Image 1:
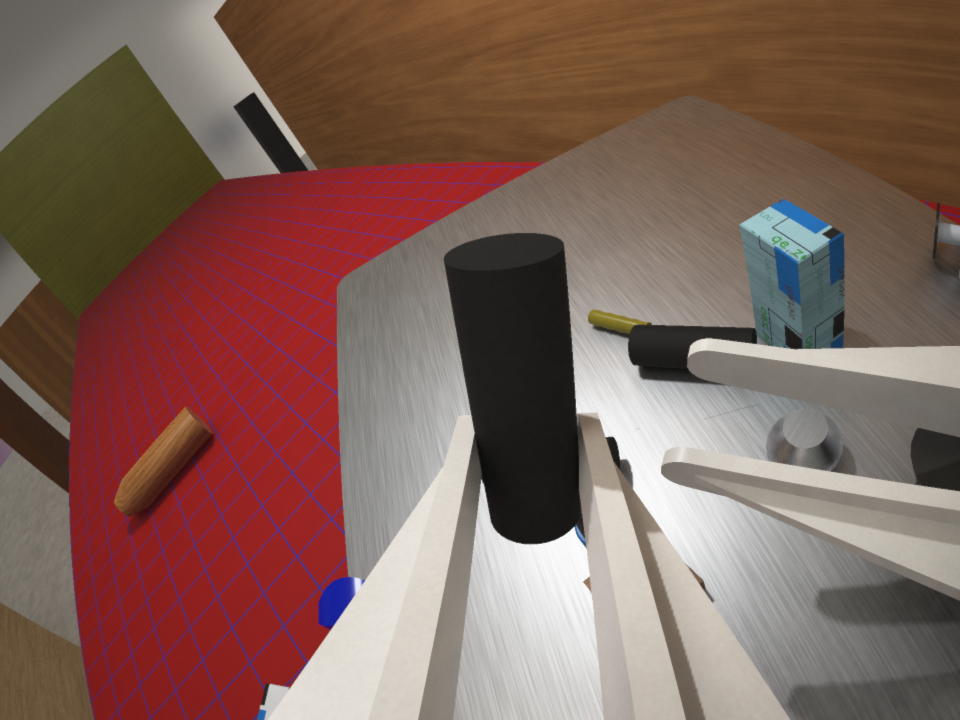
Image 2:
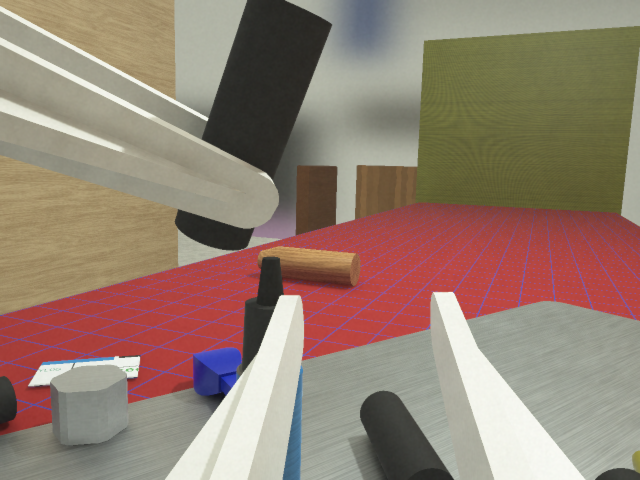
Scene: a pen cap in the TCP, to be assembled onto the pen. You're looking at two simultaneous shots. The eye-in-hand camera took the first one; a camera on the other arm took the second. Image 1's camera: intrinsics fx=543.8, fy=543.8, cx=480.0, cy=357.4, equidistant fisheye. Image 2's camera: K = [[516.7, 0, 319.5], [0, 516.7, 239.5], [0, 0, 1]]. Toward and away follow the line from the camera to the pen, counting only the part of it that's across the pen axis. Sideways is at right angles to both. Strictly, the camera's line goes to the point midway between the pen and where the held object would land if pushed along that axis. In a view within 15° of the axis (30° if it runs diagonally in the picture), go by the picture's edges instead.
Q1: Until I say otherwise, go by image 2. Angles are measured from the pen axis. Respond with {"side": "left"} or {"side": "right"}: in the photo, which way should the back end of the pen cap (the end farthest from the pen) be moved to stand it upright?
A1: {"side": "left"}

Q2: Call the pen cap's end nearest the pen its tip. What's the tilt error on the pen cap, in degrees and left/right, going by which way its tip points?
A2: 19° left

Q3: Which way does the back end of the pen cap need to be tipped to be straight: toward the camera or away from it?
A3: The back end needs to be tipped away from the camera.

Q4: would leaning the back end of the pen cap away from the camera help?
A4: yes

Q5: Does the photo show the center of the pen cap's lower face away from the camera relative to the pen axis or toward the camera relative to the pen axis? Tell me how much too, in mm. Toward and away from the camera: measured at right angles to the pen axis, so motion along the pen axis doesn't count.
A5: away, 4.0 mm

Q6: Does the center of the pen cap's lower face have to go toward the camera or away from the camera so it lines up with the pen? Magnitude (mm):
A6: toward, 4.0 mm
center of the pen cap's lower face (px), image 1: x=535, y=512
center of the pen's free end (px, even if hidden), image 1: x=571, y=465
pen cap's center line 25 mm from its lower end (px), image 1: x=523, y=411
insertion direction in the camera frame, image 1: [0.43, 0.66, 0.62]
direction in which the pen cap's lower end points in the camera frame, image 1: [0.14, 0.88, 0.46]
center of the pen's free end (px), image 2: x=271, y=258
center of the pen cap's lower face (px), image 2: x=212, y=232
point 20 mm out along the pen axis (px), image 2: x=272, y=175
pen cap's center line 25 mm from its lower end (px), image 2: x=246, y=137
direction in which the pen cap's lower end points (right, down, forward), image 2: [-0.38, 0.88, 0.30]
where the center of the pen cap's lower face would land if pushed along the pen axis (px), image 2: x=212, y=255
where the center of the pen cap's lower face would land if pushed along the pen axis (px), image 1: x=544, y=523
